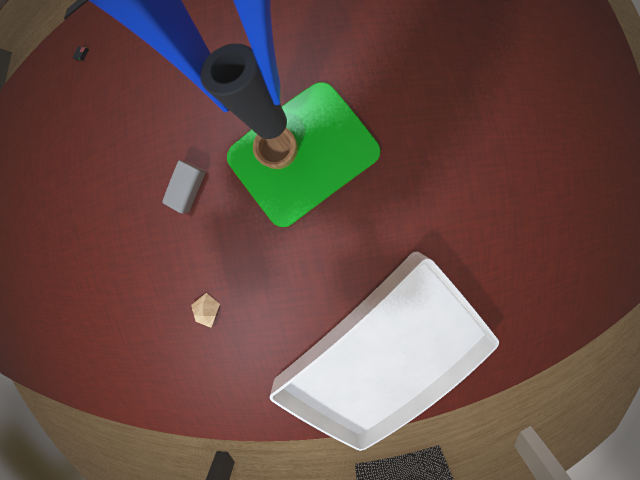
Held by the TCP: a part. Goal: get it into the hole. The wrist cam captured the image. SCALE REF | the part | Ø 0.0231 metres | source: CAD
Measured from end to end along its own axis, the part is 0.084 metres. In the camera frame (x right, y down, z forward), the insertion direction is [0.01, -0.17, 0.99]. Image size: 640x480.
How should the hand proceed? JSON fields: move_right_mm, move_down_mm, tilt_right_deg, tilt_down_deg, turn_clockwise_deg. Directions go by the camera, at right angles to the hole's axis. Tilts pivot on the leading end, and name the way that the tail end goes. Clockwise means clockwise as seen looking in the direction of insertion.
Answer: {"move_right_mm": -0.2, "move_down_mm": 12.9, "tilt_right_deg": 0, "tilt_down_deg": 0, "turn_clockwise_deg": 0}
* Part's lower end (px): (269, 122)
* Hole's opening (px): (274, 145)
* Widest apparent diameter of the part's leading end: 35 px
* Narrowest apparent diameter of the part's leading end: 31 px
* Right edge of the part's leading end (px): (287, 121)
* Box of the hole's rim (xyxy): [257, 129, 290, 161]
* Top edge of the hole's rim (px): (274, 129)
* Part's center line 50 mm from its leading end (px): (250, 96)
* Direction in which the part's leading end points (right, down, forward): [0.01, -0.17, 0.99]

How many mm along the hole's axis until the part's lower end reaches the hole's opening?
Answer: Hard to tell when looking along the axis: roughly 11 to 32 mm. A look from the side would help.
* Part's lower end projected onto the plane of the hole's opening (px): (274, 128)
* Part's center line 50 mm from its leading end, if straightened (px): (250, 96)
